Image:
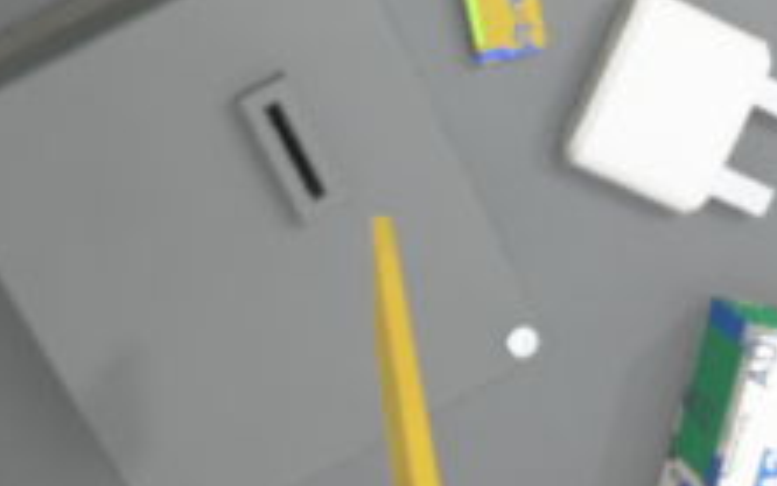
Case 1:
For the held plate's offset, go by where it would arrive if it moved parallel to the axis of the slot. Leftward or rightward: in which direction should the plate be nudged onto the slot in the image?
Leftward

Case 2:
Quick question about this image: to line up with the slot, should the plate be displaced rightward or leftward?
It should be displaced leftward.

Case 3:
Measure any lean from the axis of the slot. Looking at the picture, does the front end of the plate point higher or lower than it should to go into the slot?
higher

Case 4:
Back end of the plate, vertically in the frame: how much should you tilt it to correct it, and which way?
5.3°, up

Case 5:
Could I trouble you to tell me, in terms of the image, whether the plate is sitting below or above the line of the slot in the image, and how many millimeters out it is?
Below, 5.6 mm

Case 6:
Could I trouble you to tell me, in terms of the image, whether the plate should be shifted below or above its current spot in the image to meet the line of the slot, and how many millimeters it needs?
Above, 5.6 mm

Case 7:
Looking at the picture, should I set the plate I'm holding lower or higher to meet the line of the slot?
higher

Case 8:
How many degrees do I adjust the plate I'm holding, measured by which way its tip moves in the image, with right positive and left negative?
-6.5°

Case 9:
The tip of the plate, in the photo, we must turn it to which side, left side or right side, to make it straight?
left

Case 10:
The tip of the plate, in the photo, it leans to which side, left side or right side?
right

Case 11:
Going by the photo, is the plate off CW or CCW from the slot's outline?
It's off 25.7° CW.

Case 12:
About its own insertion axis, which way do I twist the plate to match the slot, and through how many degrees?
Counterclockwise, through 25.7 degrees.
